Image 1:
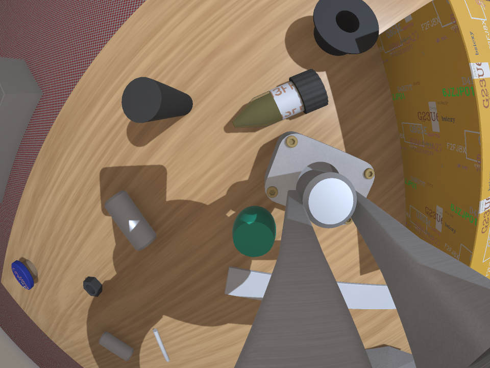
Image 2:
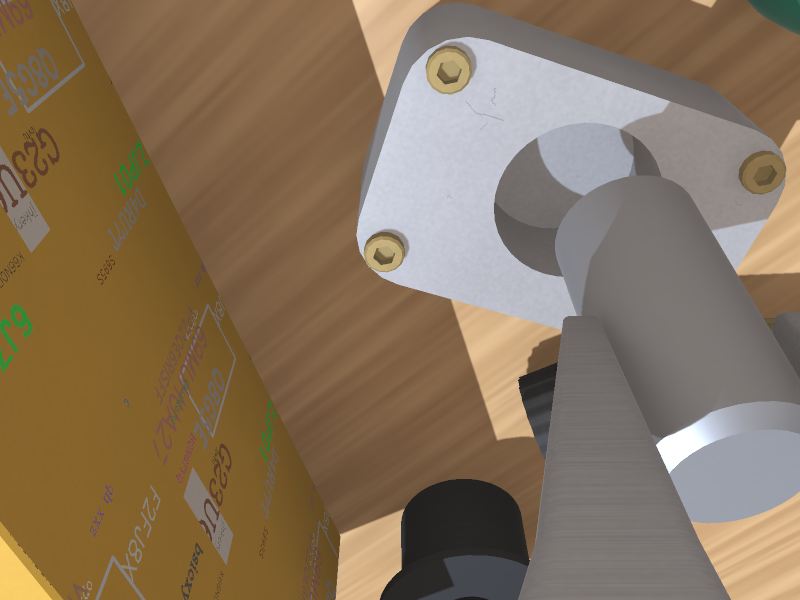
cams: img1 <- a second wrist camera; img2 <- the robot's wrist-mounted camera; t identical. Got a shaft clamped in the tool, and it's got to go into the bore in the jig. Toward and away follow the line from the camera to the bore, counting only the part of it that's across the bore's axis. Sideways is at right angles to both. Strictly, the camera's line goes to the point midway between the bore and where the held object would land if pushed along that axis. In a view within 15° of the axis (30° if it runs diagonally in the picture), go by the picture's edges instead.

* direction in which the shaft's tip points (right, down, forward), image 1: [0.17, -0.09, 0.98]
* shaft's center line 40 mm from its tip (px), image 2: (723, 444)
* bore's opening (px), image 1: (319, 184)
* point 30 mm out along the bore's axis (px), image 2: (623, 304)
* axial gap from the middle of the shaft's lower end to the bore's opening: 8.8 mm
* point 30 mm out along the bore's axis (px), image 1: (333, 202)
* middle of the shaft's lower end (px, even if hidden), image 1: (314, 188)
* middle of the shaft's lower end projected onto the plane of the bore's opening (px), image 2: (608, 202)
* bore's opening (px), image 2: (577, 204)
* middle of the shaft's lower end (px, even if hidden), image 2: (621, 227)
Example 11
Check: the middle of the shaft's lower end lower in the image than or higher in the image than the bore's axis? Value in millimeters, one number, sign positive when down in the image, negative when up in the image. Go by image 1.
0.2
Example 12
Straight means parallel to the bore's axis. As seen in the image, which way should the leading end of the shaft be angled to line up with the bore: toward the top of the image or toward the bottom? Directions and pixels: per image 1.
top
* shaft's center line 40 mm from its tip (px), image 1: (328, 199)
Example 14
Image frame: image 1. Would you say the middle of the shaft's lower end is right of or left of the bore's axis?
left
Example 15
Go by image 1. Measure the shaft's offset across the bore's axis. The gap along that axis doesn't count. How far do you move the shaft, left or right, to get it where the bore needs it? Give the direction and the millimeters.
4.8 mm right
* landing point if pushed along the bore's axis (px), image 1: (311, 184)
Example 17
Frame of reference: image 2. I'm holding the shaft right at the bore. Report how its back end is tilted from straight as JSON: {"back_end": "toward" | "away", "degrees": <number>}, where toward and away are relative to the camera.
{"back_end": "away", "degrees": 12}
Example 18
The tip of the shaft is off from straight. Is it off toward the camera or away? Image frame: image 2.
toward
